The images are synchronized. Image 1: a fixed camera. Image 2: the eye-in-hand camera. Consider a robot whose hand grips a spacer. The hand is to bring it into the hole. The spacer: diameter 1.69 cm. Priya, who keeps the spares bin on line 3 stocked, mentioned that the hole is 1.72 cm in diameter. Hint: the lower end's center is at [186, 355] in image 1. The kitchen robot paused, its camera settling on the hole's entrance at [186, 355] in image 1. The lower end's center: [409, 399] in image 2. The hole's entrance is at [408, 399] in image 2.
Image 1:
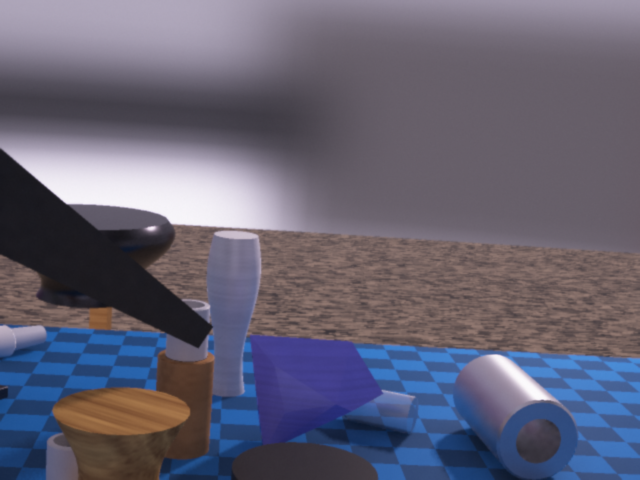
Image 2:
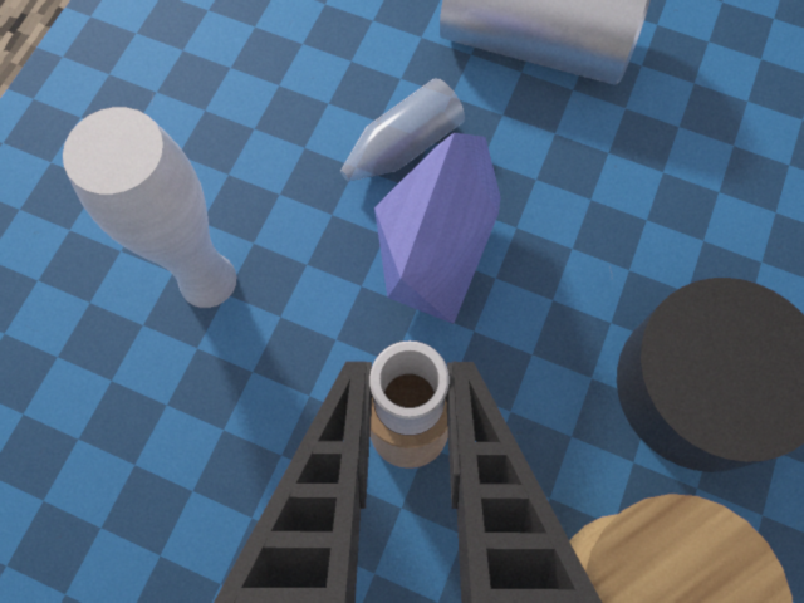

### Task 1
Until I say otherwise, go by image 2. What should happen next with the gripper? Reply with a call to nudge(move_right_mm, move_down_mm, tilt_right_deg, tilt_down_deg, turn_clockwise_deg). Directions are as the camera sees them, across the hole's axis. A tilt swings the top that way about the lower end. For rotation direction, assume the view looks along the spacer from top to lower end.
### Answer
nudge(-0.1, 0.0, 0, 0, 0)
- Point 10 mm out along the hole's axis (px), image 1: [187, 331]
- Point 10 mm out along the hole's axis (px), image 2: [408, 390]
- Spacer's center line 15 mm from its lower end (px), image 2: [409, 385]
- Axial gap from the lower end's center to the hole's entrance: 0.2 mm
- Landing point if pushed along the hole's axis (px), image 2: [409, 399]
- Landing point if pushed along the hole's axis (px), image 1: [186, 355]
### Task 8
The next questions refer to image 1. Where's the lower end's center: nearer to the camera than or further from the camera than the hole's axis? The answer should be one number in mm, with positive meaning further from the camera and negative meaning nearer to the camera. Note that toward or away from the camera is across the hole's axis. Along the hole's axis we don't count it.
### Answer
-0.1
